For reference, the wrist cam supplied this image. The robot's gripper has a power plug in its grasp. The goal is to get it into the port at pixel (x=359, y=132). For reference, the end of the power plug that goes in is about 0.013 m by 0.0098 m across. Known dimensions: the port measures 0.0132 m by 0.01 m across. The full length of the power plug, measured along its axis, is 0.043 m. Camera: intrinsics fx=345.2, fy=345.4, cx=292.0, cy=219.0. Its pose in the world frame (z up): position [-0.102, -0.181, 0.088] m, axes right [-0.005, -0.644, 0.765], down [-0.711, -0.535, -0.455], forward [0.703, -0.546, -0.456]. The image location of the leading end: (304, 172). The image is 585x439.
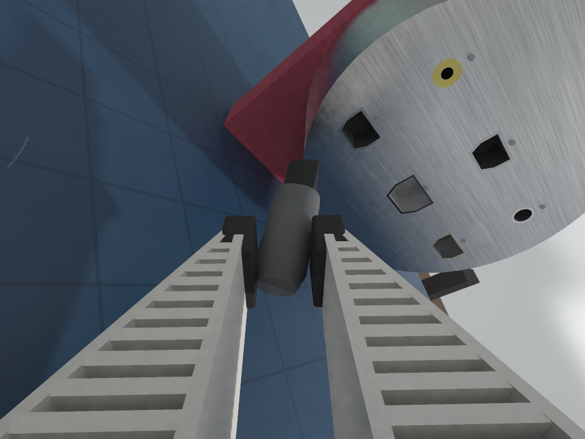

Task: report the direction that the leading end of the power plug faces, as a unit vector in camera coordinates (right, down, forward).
[0.19, -0.81, 0.56]

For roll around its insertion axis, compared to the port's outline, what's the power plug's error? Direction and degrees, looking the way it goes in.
Clockwise 40°

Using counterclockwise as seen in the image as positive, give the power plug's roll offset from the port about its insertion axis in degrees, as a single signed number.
-40

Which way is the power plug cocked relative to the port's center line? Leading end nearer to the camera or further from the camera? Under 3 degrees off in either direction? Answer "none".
nearer

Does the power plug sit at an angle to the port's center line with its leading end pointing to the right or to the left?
right

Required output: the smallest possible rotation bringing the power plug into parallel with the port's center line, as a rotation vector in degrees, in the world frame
[2, 15, -6]

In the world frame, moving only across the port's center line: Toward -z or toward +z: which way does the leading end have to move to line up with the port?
+z

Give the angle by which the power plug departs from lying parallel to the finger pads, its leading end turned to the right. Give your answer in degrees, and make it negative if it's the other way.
12

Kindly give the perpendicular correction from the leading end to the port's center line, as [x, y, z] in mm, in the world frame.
[-0.8, -8.0, 18.8]

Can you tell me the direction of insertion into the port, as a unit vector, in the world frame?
[1.00, -0.10, 0.00]

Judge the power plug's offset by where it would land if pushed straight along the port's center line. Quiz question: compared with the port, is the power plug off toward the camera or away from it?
Away from it

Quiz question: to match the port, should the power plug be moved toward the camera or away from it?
Toward it

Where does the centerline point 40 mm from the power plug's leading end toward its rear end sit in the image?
(278, 277)

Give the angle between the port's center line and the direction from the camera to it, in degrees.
28 degrees
